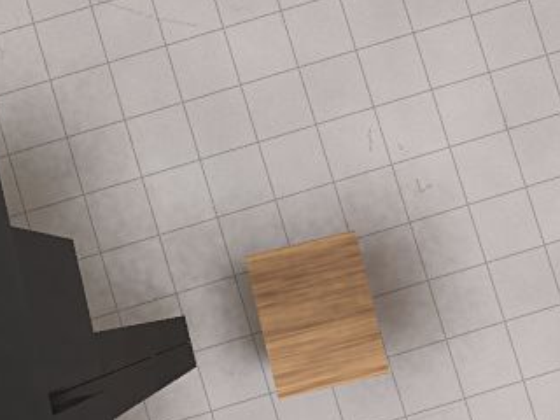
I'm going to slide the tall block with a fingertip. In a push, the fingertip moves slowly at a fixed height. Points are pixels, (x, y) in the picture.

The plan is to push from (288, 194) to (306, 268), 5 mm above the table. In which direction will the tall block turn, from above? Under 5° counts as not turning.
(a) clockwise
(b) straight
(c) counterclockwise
b

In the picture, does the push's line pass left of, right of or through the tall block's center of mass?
Through it

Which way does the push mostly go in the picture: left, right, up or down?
down
